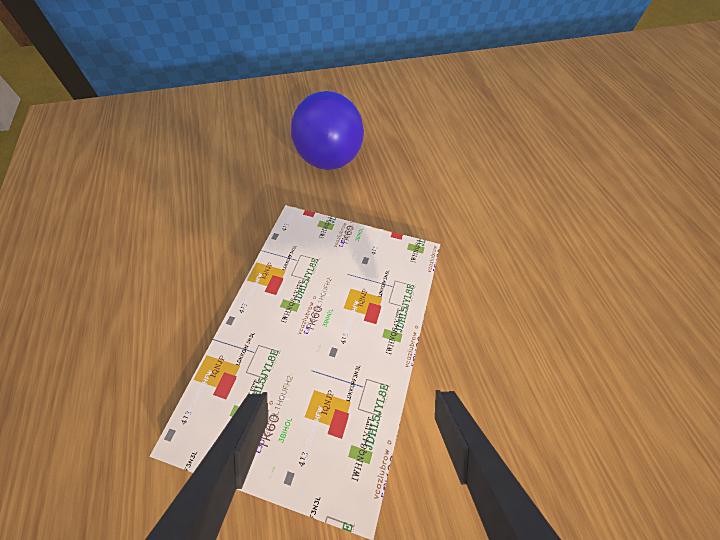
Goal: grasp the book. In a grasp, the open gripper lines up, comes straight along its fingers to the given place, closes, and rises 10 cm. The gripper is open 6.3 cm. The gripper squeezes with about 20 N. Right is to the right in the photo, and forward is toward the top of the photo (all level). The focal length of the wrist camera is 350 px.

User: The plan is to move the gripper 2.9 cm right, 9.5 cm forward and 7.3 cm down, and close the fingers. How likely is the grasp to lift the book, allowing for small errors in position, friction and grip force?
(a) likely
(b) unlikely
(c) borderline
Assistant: b

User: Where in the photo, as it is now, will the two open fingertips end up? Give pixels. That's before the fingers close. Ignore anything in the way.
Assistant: (349, 279) and (439, 279)
